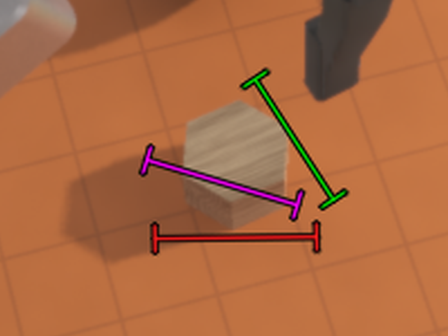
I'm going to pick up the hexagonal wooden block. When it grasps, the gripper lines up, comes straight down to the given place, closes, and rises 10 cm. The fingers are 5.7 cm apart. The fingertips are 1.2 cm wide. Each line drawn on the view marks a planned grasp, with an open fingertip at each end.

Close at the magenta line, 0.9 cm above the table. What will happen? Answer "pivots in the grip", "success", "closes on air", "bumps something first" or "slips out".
success
